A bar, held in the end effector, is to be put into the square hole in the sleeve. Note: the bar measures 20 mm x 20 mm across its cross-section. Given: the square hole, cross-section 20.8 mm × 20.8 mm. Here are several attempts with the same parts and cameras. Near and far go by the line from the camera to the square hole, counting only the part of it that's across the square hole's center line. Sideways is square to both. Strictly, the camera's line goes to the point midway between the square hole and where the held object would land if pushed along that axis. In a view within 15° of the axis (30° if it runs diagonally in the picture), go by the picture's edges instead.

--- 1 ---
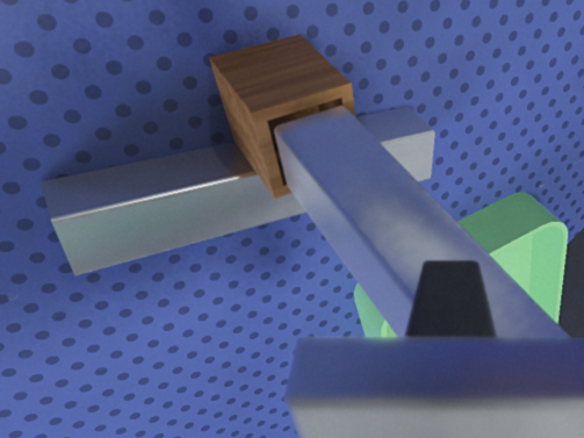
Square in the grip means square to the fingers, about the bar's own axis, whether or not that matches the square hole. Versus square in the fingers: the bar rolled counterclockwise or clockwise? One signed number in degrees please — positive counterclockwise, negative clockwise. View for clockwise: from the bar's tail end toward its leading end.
0
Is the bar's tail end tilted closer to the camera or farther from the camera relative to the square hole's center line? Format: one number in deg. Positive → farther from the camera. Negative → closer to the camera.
0
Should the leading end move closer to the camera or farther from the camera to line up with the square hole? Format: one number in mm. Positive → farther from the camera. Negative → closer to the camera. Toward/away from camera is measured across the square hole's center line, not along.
0.0
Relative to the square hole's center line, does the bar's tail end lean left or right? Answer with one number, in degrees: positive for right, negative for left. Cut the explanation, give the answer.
0
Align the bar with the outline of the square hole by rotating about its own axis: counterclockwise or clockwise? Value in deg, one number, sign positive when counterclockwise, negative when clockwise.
0
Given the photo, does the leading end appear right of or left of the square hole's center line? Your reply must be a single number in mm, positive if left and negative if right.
0.0
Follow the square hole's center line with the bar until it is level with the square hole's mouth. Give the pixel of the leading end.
x=311, y=142

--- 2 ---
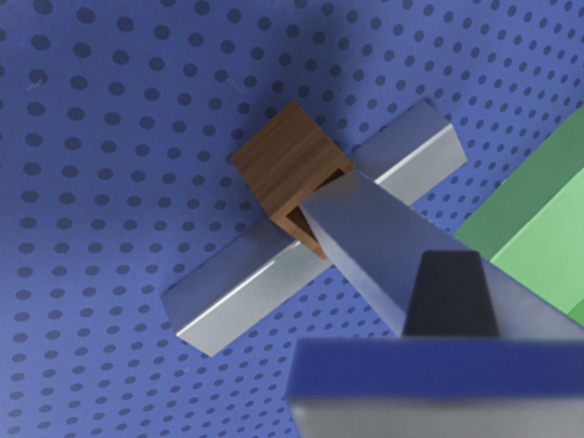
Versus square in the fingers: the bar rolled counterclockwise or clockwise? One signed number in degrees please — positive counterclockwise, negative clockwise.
11
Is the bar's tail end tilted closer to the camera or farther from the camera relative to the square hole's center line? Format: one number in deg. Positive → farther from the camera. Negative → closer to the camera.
-18
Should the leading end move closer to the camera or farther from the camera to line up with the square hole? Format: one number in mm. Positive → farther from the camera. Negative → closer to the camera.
1.4
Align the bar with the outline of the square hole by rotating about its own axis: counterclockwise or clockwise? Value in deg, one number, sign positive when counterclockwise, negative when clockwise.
18
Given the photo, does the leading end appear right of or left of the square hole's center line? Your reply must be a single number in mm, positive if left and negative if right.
-1.8
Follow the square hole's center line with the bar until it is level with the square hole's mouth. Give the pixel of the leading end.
x=334, y=204

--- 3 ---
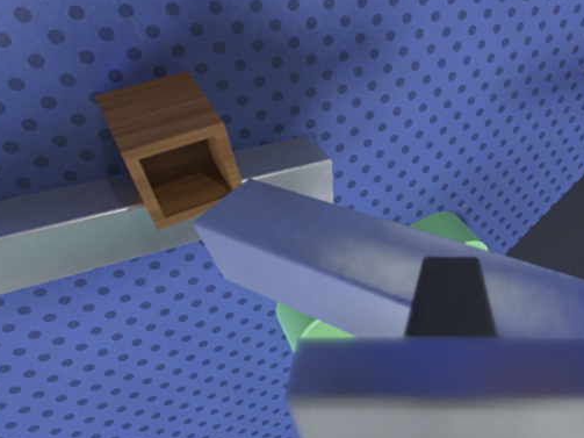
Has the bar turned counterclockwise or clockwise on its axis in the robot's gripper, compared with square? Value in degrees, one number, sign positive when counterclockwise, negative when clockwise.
3
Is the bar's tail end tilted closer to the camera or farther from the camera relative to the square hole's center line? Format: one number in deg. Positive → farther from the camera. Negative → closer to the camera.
-7
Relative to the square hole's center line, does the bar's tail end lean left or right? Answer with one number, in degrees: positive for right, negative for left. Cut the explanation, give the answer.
25
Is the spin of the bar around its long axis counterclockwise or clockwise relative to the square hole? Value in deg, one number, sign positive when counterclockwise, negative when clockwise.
5
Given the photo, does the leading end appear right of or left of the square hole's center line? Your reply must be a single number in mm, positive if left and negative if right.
-4.6
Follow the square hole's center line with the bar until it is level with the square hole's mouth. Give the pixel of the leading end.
x=204, y=171

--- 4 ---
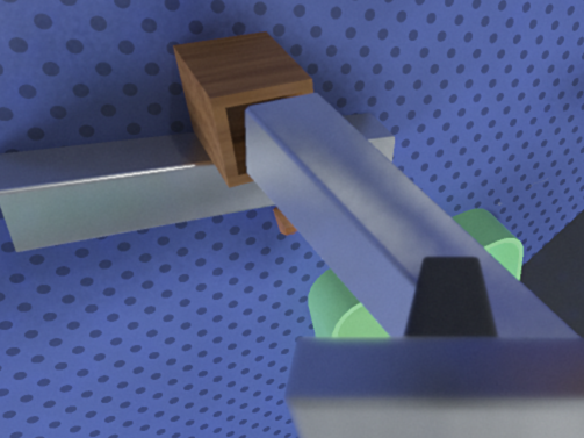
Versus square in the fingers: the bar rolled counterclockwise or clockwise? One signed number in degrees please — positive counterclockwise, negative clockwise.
-10
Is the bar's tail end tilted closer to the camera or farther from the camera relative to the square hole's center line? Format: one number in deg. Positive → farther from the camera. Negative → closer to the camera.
9
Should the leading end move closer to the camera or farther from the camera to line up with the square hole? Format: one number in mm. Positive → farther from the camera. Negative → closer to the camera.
7.1
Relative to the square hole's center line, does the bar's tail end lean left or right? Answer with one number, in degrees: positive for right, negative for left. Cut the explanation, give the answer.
4
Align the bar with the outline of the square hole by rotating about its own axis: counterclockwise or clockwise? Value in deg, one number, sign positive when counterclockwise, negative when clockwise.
5
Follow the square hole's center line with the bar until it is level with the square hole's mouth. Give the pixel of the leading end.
x=263, y=109

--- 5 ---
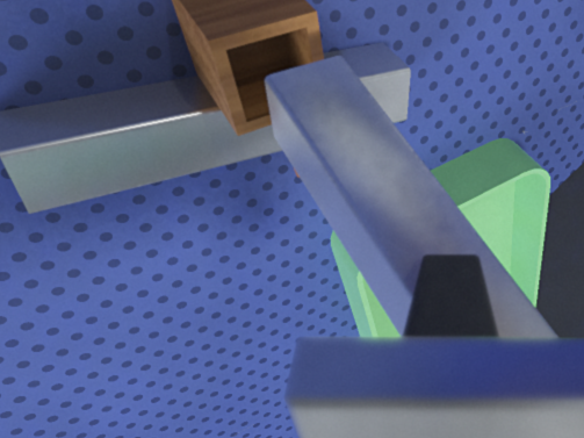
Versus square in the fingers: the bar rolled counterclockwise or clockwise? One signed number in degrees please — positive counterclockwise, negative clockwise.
0
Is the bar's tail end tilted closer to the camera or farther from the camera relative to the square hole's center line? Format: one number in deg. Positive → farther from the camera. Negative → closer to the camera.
7
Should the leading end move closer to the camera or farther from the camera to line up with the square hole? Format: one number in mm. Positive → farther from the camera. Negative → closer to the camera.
-1.5
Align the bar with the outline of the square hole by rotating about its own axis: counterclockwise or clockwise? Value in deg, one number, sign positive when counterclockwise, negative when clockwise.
1
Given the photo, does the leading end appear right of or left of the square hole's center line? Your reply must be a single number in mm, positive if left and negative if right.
-2.7
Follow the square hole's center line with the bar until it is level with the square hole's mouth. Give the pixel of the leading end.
x=287, y=73

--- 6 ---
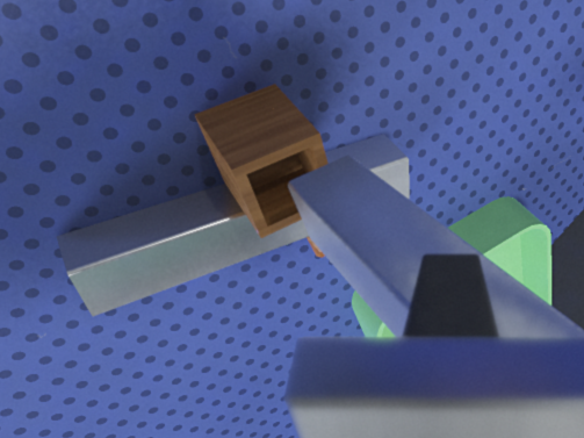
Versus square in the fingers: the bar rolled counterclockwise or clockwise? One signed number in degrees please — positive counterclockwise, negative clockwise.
6
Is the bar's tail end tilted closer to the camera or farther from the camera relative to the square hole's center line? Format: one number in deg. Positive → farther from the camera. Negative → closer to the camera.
-13
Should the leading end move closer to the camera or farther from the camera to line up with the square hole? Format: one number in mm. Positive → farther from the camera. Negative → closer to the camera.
1.0
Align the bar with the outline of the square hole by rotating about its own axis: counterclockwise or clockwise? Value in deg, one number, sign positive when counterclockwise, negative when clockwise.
-1
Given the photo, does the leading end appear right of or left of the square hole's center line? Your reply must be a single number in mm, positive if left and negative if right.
-7.6
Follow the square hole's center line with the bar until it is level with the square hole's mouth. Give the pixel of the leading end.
x=308, y=170

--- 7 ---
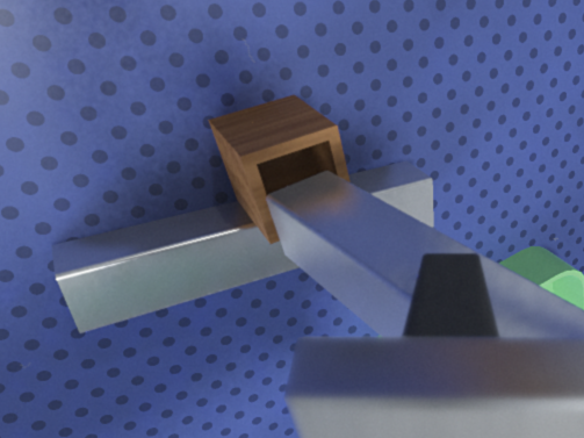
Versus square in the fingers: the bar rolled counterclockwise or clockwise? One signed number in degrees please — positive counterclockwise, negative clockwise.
-1
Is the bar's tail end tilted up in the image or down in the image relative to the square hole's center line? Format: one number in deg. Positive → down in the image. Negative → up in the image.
-4
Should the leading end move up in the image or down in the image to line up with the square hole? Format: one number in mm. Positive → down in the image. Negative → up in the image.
-8.0
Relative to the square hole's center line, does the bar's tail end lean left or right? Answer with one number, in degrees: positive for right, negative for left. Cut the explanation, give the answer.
6
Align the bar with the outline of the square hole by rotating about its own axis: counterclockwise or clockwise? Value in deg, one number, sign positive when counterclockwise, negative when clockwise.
0
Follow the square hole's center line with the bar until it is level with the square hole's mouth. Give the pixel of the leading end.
x=305, y=211

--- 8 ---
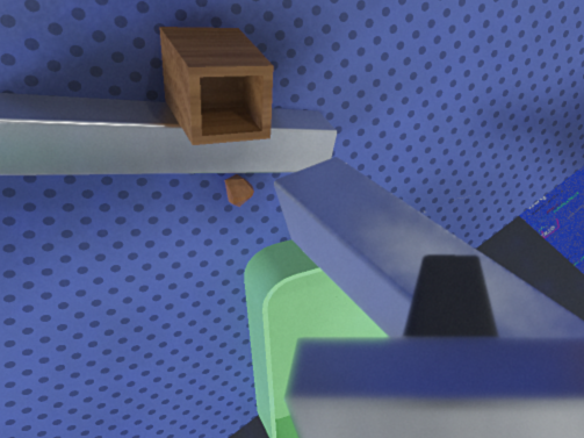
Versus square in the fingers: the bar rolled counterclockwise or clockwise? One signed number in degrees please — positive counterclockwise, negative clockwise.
0
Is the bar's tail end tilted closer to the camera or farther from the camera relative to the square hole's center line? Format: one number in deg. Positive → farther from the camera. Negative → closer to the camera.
-10
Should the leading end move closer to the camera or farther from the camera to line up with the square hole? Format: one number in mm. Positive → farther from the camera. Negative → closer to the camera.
-1.7
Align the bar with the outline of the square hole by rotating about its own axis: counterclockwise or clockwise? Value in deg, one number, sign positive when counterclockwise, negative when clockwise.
-15
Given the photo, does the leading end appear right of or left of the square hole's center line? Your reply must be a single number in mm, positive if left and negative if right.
-2.8
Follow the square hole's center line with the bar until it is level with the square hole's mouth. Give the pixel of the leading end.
x=242, y=104
